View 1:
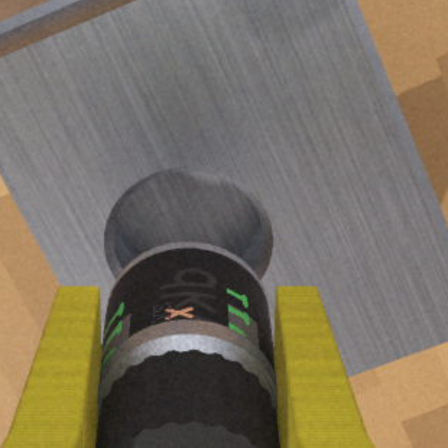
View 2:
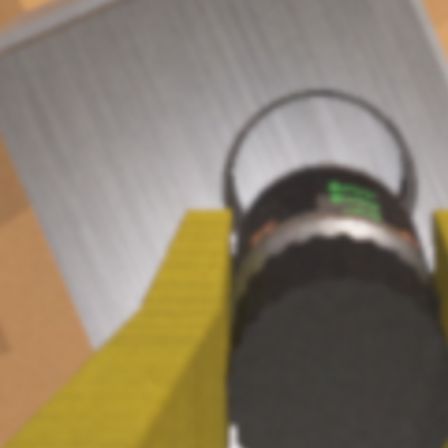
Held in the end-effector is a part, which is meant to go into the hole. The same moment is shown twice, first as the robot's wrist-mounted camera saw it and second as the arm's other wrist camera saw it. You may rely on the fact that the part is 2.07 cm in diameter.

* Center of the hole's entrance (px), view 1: (188, 243)
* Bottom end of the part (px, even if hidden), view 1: (187, 304)
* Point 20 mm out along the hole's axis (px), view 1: (188, 320)
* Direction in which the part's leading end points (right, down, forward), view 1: [0.00, -0.35, 0.94]
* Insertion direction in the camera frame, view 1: [0.00, -0.35, 0.94]
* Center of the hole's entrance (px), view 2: (319, 187)
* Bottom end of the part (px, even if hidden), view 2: (326, 250)
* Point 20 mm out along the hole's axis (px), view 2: (325, 239)
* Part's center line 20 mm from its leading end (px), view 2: (334, 320)
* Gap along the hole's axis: 1.87 cm
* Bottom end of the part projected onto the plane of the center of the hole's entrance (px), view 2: (320, 201)
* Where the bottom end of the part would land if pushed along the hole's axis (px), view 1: (187, 233)
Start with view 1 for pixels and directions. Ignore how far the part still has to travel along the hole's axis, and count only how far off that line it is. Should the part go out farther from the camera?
Yes
